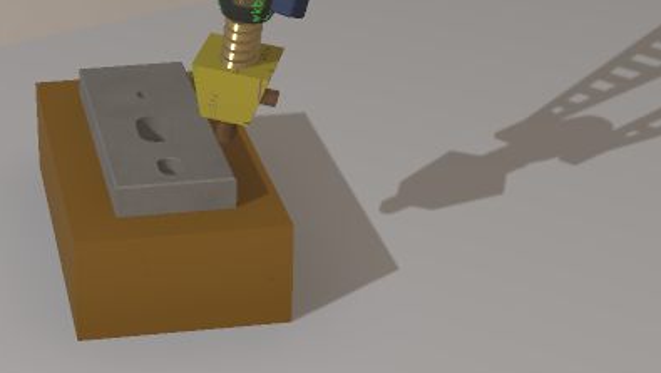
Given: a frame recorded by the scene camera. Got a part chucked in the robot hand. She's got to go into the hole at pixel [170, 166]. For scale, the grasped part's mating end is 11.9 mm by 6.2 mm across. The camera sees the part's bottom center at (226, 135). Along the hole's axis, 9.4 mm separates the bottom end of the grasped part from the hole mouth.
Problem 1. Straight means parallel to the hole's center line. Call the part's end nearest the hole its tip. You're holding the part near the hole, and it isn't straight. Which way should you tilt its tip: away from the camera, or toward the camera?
toward
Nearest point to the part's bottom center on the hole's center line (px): (170, 140)
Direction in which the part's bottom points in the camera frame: [-0.11, 0.87, 0.48]

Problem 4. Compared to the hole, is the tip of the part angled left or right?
Left.
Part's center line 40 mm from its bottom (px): (243, 25)

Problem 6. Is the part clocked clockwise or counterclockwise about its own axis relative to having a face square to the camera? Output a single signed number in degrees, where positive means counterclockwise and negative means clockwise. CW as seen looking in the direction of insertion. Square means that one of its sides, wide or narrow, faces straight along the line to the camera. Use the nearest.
-8

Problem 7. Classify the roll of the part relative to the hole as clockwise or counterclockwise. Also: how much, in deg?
Clockwise, 23°
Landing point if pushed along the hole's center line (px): (225, 161)

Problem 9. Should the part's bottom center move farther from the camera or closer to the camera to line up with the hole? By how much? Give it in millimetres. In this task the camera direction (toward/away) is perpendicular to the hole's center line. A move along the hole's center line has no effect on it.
Closer, 4 mm

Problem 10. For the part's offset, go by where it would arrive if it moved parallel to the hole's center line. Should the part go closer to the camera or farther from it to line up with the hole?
Closer
